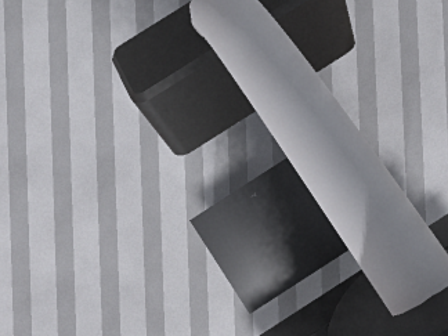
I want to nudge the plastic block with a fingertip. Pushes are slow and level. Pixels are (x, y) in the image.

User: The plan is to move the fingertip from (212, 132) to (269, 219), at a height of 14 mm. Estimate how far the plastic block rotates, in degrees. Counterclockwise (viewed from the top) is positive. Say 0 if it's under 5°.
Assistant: 0

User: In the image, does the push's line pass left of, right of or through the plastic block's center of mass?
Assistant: Through it

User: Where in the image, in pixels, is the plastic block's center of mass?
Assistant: (275, 230)

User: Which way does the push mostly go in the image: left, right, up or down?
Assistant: down
